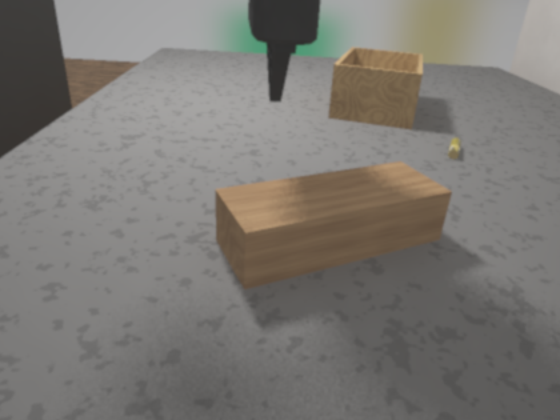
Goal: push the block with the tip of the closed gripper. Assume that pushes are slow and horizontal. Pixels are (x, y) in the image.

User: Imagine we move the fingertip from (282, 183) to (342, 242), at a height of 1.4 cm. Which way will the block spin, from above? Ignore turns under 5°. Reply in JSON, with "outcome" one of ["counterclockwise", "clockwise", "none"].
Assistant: {"outcome": "counterclockwise"}
